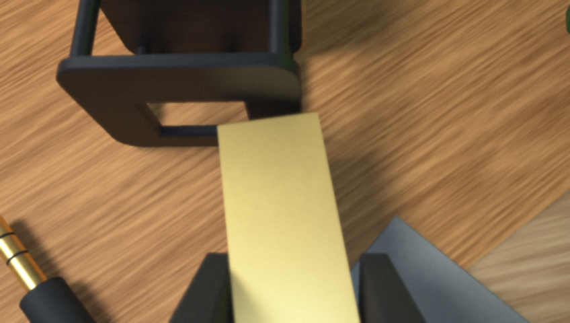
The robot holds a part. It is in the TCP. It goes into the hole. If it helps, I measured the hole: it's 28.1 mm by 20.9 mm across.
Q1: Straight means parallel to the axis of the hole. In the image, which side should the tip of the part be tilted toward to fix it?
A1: Right
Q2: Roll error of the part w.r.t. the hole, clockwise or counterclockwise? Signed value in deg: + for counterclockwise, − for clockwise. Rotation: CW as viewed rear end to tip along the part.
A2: -1
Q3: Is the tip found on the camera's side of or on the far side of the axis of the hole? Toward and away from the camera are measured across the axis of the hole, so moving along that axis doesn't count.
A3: camera's side
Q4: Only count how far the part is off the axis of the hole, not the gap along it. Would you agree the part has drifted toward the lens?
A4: Yes
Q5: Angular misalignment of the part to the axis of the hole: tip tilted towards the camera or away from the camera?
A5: away
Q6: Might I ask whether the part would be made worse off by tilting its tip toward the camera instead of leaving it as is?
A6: No
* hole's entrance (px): (198, 121)
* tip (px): (269, 134)
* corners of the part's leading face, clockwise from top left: (219, 124), (314, 111), (313, 143), (229, 154)
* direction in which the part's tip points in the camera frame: [-0.14, -0.89, 0.43]
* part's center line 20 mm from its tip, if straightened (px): (268, 203)
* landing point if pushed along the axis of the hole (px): (269, 120)
